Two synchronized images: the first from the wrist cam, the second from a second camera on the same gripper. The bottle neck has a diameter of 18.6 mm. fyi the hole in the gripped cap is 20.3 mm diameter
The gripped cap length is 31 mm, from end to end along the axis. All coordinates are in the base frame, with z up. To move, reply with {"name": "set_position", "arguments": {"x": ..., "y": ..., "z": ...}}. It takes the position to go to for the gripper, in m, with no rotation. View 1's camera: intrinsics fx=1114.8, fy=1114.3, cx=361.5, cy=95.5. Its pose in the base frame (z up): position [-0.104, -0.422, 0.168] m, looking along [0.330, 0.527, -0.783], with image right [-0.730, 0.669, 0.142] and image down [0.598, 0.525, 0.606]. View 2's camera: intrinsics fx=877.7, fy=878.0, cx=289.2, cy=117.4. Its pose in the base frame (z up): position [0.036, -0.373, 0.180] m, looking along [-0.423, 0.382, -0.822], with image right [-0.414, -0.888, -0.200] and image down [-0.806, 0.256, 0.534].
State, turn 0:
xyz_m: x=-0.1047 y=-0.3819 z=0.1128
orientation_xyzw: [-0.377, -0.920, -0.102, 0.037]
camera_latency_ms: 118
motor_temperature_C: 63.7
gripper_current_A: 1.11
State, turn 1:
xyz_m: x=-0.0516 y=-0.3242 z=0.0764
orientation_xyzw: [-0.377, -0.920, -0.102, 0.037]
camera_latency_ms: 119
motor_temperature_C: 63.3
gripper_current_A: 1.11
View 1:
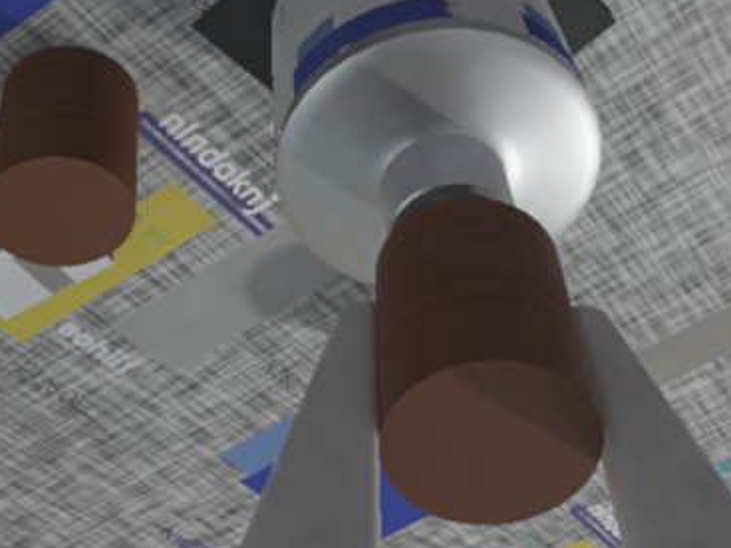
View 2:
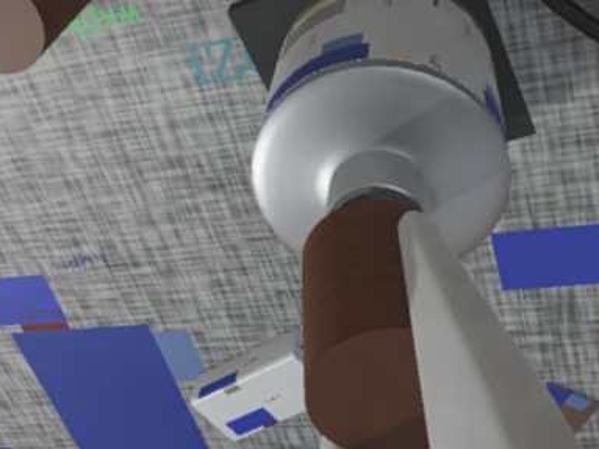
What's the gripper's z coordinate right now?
0.0764 m
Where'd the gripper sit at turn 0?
x=-0.1047 y=-0.3819 z=0.1128
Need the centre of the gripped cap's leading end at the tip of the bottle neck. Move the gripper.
{"name": "set_position", "arguments": {"x": -0.0512, "y": -0.3239, "z": 0.0686}}
